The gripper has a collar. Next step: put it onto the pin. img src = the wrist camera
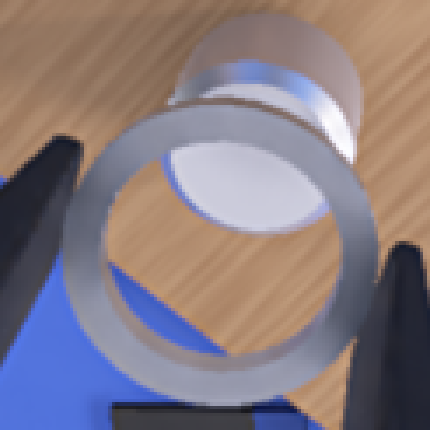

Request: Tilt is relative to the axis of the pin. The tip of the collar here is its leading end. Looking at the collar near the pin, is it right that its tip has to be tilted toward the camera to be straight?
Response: Yes

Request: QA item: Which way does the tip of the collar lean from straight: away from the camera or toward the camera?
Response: The tip leans 16° away from the camera.

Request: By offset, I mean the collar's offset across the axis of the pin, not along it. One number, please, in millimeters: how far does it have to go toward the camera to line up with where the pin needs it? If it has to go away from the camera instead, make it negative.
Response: -1.6 mm

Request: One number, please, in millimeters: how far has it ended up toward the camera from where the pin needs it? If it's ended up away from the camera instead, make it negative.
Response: +1.6 mm

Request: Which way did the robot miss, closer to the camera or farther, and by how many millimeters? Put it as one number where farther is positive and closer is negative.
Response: -1.6 mm
